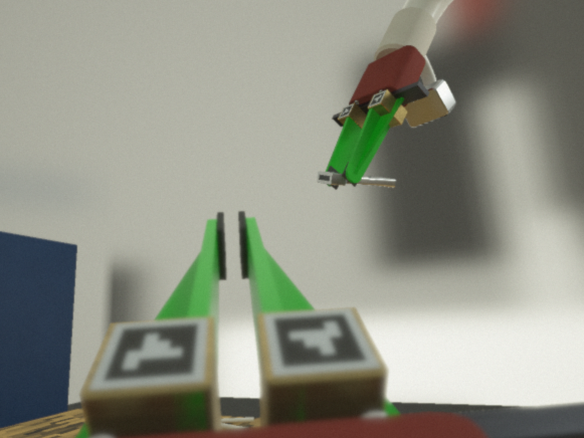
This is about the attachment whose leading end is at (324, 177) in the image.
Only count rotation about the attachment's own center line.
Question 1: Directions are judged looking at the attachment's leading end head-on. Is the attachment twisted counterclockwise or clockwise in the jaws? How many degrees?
clockwise, 13 deg

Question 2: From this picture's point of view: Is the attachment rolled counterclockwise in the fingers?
no
